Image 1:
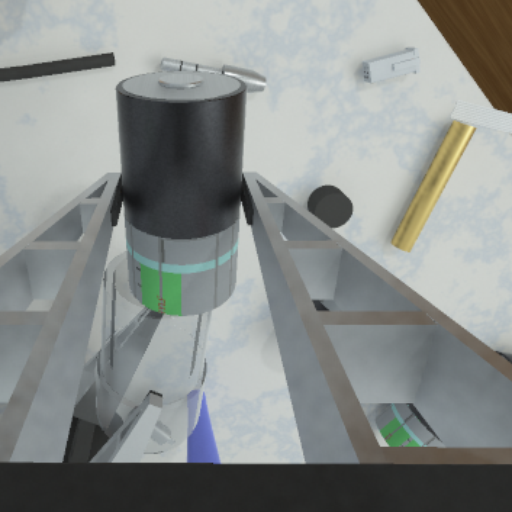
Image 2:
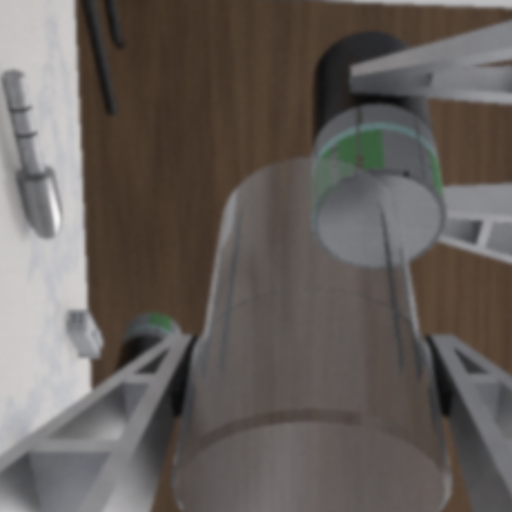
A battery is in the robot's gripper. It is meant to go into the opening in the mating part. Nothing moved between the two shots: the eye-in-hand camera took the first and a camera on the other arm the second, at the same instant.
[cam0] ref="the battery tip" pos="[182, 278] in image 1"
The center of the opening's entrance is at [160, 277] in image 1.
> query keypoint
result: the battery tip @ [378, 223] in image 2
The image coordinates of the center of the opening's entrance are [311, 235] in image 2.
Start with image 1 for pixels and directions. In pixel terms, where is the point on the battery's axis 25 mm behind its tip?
[181, 207]

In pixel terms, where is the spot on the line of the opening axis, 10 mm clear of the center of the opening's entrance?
[162, 254]

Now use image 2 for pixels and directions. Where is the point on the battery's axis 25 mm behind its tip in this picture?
[373, 159]

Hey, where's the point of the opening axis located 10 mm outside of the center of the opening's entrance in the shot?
[311, 208]

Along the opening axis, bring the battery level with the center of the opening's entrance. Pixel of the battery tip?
[382, 259]

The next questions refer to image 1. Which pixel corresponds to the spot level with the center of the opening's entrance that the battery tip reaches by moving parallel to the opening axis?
[178, 311]

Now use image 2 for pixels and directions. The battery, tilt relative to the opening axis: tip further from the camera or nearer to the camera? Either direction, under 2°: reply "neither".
Further

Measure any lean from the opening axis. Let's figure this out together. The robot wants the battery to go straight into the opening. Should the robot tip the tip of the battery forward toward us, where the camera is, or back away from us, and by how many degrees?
Forward toward us, 6 degrees.

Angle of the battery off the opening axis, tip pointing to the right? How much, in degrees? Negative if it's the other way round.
-1

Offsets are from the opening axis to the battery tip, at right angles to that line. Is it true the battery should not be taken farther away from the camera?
Yes

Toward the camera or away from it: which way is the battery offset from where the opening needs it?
Away
